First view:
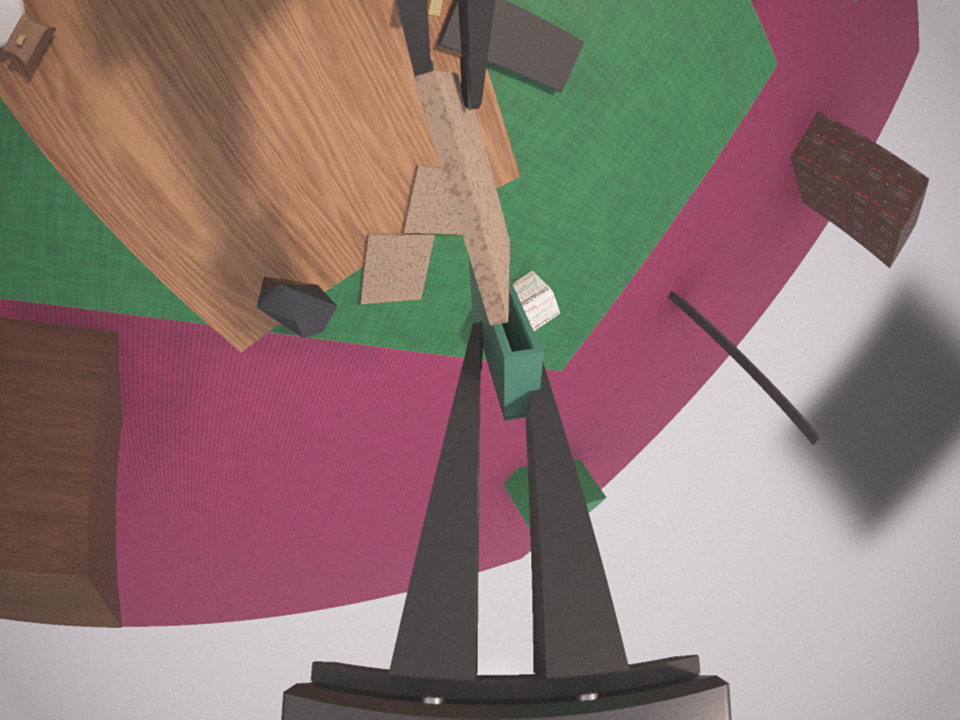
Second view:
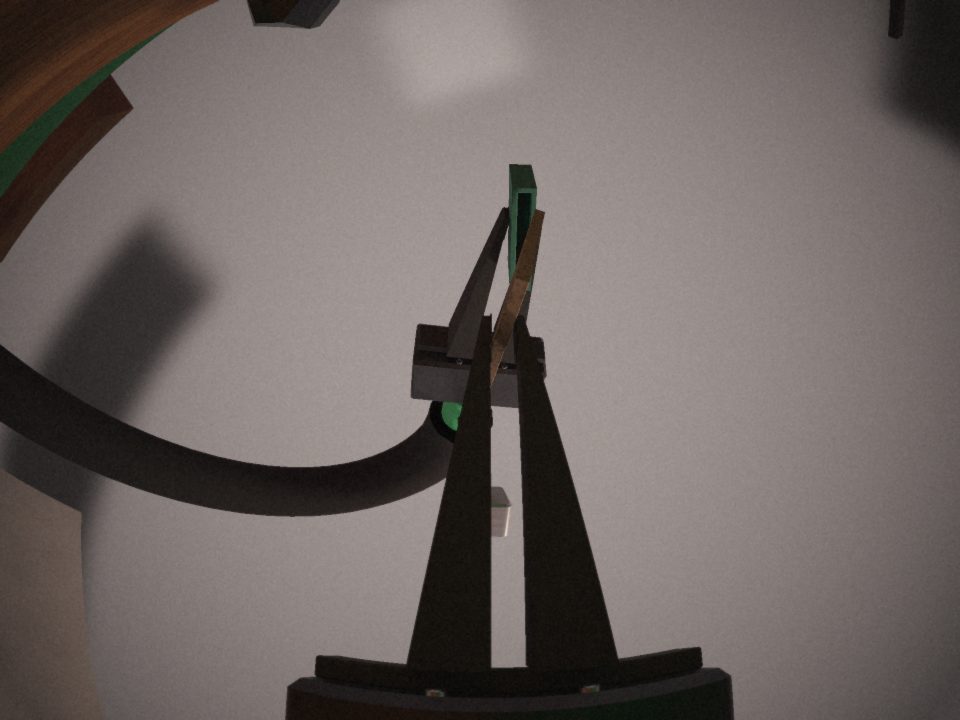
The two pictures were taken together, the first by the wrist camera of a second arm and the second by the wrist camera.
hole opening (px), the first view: (499, 294)
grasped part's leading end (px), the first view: (501, 275)
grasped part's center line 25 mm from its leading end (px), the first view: (482, 204)
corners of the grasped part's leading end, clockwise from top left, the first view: (497, 243), (509, 241), (508, 322), (490, 325)
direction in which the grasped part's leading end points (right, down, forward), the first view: [0.26, 0.76, 0.60]
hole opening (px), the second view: (522, 243)
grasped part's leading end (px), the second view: (523, 260)
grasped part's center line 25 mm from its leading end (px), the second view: (516, 285)
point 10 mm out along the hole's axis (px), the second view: (523, 254)
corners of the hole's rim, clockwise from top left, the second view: (518, 193), (531, 193), (525, 287), (514, 287)
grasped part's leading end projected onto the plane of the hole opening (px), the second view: (521, 249)
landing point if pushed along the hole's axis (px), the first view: (502, 299)

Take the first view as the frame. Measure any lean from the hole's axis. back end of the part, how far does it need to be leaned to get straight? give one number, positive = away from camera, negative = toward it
-6°

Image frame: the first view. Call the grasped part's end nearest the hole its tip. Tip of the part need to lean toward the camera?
No

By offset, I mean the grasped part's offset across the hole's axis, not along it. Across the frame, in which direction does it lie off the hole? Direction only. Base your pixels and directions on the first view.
right

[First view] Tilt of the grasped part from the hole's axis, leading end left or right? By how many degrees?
13° right

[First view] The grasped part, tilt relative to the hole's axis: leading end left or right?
right

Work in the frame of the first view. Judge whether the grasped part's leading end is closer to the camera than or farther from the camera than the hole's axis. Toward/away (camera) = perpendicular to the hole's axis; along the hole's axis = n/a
closer

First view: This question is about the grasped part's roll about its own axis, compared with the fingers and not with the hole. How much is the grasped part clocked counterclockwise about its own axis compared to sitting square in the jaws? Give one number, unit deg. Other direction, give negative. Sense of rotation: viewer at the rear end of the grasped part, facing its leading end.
-15

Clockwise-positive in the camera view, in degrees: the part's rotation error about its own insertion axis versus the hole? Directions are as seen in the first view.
14°

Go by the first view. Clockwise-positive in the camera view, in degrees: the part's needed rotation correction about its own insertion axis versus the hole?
-14°
